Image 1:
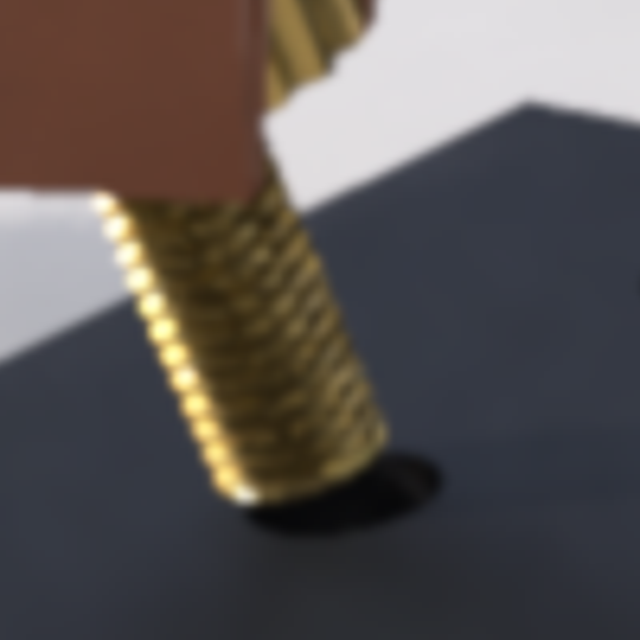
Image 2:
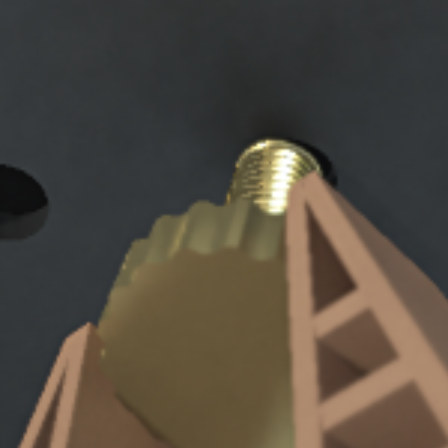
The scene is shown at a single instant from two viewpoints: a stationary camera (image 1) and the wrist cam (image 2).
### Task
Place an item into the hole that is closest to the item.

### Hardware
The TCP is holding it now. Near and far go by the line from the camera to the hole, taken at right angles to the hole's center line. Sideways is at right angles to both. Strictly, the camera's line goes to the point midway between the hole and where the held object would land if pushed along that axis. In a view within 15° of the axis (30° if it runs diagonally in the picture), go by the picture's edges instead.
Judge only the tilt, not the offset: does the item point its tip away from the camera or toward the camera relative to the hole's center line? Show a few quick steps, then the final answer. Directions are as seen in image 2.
Tip at [279, 177]
30 mm back along its center line: [234, 354]
If it were straight, that would be at [276, 379]
The difference has a component of 20.2 px toward the camera
At about 8.65 px/mm, that's 20.2 / 8.65 = 2.3 mm
Its back end leans asin(2.3 / 30) = 4° that way, so its tip points away from the camera
Final answer: Away

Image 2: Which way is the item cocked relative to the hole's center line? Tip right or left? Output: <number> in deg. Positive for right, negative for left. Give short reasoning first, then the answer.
Tip at [279, 177]
30 mm back along its center line: [234, 354]
If it were straight, that would be at [276, 379]
The difference has a component of 42.4 px left
At about 11.56 px/mm, that's 42.4 / 11.56 = 3.7 mm
Its back end leans asin(3.7 / 30) = 7° that way, so its tip points right
Final answer: +7

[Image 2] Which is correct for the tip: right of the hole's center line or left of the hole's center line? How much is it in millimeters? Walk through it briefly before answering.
Tip at [279, 177], hole at [287, 180]
Gap along the axis ≈ 2.0 mm
Pushed straight in, it lands at [279, 167]
Its miss has a component of 7.8 px left
Scale that way ≈ 8.97 px/mm
Offset = 7.8 / 8.97 = 0.9 mm
Final answer: Left, 0.9 mm

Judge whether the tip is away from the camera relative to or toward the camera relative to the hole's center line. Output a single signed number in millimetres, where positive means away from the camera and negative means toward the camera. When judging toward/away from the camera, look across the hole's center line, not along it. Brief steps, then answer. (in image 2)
Image 2: tip at [279, 177], hole at [287, 180]
Image 1: tip at [305, 460], hole at [345, 493]
Let g be the gap along the axis, d the offset away from image 2's camera, and s the offset to the right in image 2
s ≈ -0.9 mm
In image 2 it looks -0.3 mm out along the axis: 0.58 g + 0.81 d = -0.3
In image 1 it looks 2.3 mm out along the axis: 0.91 g - 0.35 d + 0.23 s = 2.3
Solving: g = 2.0 mm, d = -1.8 mm
Final answer: -1.8
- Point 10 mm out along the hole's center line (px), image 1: [308, 335]
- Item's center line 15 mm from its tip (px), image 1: [208, 230]
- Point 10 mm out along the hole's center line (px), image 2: [286, 236]
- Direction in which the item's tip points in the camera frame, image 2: [0.23, -0.37, 0.90]
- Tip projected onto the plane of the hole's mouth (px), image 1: [312, 491]

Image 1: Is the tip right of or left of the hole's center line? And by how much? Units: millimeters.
Left, 1.7 mm

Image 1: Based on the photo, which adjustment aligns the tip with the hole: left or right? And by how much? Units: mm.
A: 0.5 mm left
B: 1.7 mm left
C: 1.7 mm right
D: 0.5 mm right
C
